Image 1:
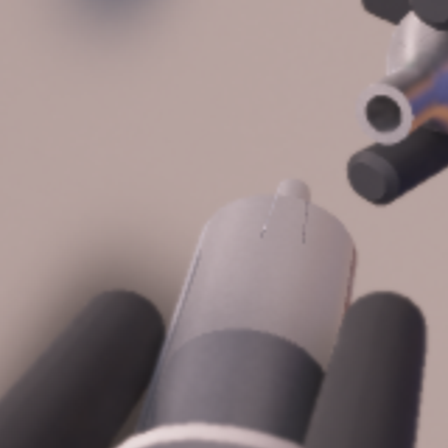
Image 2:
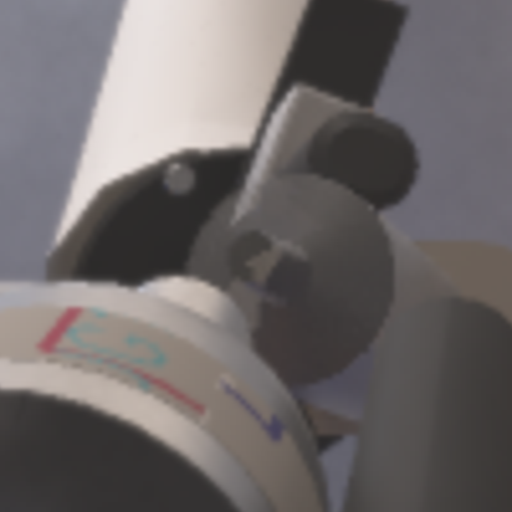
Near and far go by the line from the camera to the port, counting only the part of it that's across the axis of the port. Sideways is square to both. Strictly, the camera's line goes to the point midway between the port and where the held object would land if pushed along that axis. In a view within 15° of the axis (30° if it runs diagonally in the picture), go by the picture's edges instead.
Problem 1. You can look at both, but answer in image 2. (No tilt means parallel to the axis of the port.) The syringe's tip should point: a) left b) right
b
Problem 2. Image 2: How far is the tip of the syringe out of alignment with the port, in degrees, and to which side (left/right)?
19 degrees, left
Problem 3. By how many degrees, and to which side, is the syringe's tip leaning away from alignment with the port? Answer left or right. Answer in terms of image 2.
19 degrees, left
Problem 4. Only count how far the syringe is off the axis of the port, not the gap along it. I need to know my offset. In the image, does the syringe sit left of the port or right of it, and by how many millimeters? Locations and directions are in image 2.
Right of it, 2 mm
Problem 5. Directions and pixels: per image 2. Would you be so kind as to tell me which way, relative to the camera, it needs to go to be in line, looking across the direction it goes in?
Toward the camera
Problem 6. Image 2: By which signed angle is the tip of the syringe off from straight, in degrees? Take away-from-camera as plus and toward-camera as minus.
-18°
